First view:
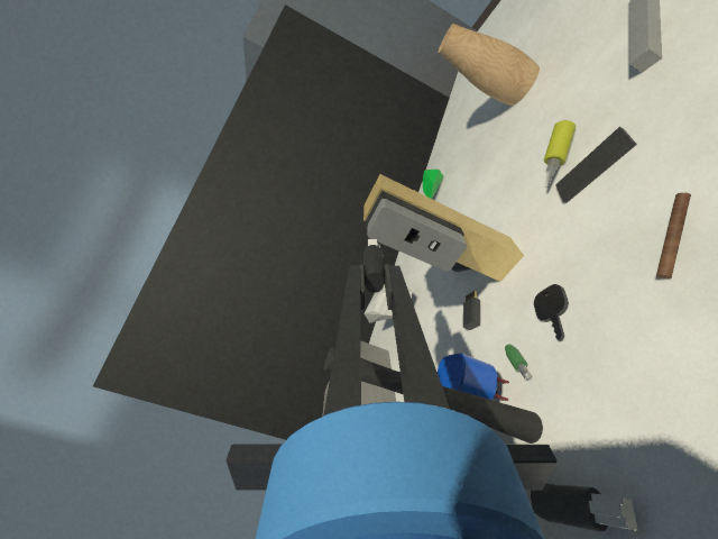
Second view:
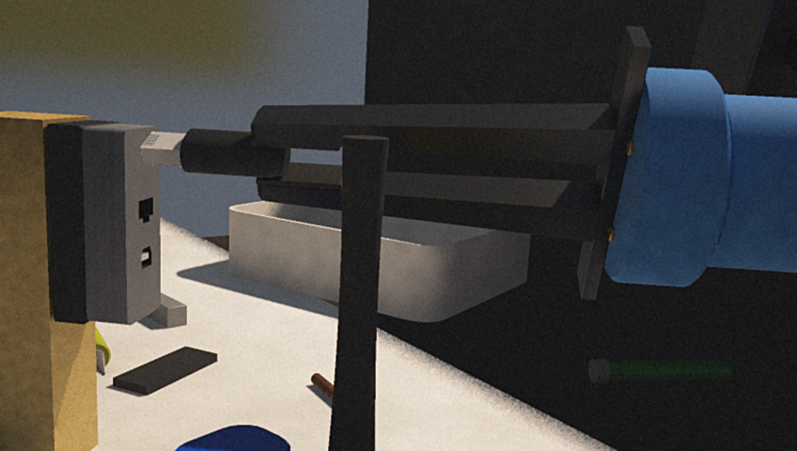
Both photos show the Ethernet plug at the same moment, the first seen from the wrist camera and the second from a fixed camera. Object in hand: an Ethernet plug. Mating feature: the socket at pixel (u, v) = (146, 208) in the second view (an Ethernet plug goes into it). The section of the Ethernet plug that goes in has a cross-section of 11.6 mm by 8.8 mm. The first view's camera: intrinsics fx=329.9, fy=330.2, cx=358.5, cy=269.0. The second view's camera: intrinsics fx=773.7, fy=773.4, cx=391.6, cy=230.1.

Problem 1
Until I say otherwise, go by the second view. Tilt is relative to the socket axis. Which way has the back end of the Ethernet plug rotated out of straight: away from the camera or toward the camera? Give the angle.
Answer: Away from the camera, 4°

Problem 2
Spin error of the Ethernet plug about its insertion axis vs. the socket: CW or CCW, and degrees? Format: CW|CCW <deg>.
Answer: CCW 25

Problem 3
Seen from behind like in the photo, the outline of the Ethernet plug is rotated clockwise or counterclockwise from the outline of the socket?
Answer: counterclockwise

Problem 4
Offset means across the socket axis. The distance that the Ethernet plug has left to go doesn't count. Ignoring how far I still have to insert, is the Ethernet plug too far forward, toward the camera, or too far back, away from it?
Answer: It's too far forward.

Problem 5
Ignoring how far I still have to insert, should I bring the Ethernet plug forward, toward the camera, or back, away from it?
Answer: I should bring it back.

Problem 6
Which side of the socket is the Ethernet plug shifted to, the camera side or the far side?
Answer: The camera side, 20 mm.

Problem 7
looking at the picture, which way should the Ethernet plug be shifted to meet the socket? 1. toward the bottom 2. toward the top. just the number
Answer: 1

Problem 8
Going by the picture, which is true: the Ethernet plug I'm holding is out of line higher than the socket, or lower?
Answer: higher
